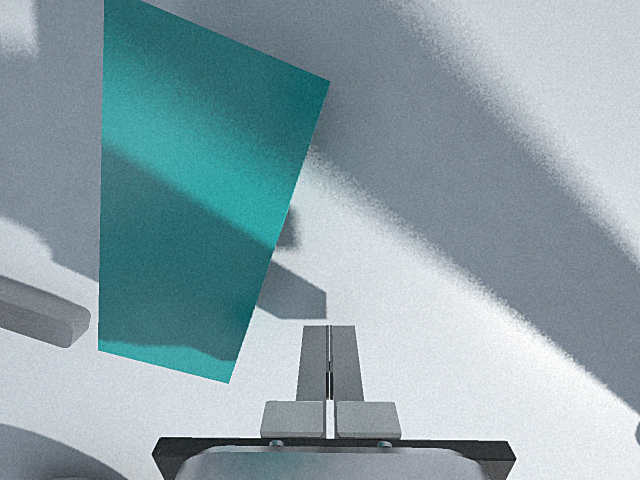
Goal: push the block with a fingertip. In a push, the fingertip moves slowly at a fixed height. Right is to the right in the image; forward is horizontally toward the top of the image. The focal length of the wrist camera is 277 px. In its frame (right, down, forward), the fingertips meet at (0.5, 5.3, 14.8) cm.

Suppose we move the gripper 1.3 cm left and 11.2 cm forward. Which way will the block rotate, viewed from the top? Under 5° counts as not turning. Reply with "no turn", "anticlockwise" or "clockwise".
anticlockwise
